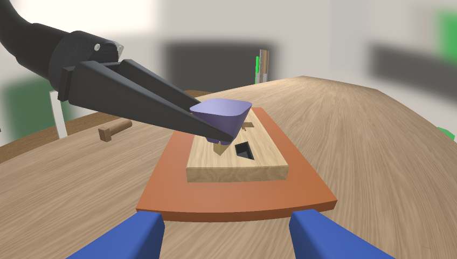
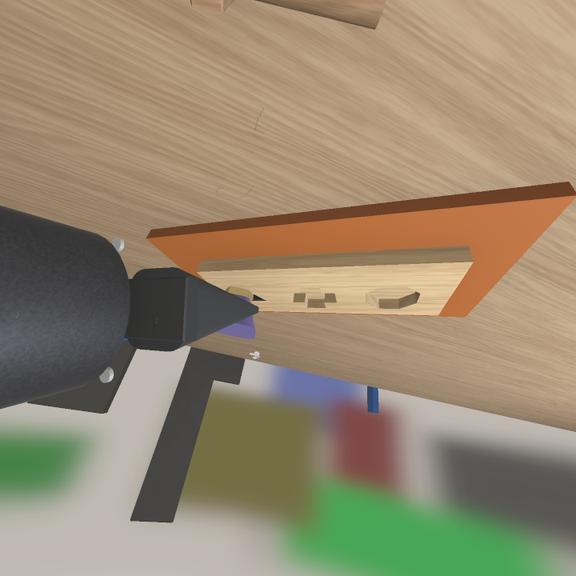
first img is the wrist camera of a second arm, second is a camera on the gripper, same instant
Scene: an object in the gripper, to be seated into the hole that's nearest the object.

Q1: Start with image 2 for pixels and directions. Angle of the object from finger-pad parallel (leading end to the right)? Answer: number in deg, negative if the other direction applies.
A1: 2
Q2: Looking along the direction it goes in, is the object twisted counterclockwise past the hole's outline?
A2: No.
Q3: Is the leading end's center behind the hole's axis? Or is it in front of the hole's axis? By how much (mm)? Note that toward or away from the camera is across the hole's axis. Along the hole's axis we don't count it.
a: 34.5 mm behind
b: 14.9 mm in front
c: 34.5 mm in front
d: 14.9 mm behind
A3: b
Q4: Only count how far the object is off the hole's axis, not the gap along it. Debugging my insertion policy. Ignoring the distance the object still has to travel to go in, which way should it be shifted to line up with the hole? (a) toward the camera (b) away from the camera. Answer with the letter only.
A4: b
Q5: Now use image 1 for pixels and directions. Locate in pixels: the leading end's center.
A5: (222, 148)
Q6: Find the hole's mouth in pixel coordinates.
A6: (243, 149)
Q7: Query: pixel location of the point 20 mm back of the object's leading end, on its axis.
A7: (222, 124)
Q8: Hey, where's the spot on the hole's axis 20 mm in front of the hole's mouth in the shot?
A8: (244, 126)
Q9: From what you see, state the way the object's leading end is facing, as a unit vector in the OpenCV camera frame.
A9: [-0.02, 0.93, 0.38]
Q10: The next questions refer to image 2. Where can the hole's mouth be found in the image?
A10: (247, 297)
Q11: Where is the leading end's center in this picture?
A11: (239, 289)
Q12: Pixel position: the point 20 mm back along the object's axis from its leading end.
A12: (233, 311)
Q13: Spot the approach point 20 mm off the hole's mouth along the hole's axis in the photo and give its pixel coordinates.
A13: (242, 317)
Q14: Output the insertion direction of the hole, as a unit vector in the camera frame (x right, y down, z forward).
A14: [0.15, -0.87, 0.47]
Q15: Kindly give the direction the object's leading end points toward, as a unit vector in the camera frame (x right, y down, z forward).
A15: [0.17, -0.87, 0.47]
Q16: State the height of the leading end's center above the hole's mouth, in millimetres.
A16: 1.3
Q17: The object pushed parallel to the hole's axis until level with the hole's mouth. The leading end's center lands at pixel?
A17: (240, 288)
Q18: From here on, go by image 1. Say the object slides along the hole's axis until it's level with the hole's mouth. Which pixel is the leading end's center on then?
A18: (222, 149)
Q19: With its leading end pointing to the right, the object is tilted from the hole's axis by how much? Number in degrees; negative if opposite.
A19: 0
